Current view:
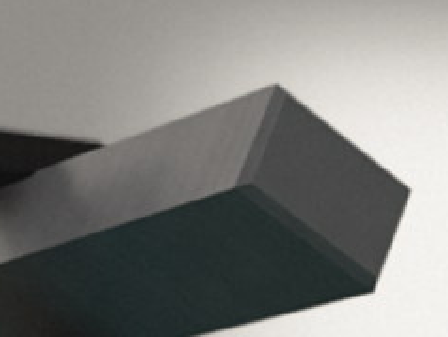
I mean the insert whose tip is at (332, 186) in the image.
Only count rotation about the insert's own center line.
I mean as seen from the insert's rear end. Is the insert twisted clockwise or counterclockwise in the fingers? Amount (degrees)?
Counterclockwise, 27 degrees
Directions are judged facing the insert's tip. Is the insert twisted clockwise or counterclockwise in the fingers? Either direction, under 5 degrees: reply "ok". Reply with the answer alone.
Clockwise
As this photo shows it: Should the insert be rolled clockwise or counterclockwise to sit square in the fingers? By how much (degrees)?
Counterclockwise, 27 degrees
